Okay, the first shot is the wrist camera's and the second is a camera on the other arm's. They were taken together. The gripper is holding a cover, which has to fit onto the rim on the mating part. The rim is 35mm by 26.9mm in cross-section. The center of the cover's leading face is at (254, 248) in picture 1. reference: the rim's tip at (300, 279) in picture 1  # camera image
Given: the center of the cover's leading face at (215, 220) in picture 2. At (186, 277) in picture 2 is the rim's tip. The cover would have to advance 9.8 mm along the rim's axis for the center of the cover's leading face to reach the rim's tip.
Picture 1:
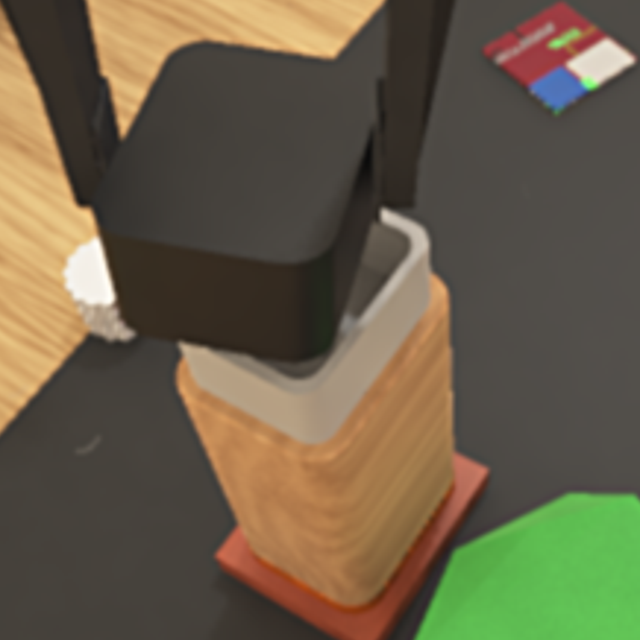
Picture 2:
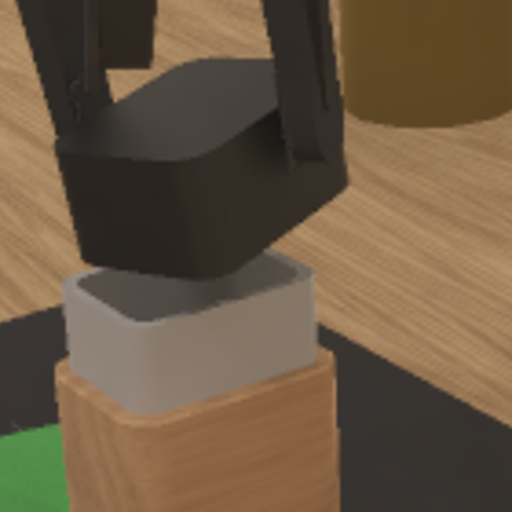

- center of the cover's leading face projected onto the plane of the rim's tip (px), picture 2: (219, 277)
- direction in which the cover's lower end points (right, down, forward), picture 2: [0.23, 0.85, 0.47]
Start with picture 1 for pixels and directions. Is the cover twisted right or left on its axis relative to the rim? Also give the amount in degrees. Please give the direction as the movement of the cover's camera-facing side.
right, 21 degrees
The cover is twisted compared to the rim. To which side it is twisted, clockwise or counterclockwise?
Counterclockwise
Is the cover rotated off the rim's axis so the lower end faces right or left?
left
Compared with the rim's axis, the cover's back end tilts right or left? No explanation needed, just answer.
right
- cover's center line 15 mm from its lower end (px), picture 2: (197, 132)
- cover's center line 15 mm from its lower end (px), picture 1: (246, 168)
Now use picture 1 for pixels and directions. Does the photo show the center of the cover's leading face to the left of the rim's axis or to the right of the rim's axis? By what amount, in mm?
left, 5.5 mm
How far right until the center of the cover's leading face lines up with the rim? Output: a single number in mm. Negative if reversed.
5.5
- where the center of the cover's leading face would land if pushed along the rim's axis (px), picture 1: (265, 289)
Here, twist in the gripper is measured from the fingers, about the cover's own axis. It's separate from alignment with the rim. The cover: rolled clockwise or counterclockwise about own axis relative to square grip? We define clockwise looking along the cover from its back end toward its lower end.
clockwise
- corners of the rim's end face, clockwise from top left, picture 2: (52, 281), (233, 229), (323, 274), (132, 332)
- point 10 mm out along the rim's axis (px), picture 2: (181, 219)
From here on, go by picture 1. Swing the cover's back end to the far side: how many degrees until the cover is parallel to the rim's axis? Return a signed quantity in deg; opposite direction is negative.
-4
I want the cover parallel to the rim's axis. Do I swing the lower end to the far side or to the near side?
far side
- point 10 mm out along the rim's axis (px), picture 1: (291, 236)
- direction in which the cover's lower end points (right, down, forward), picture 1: [-0.01, 0.57, 0.82]
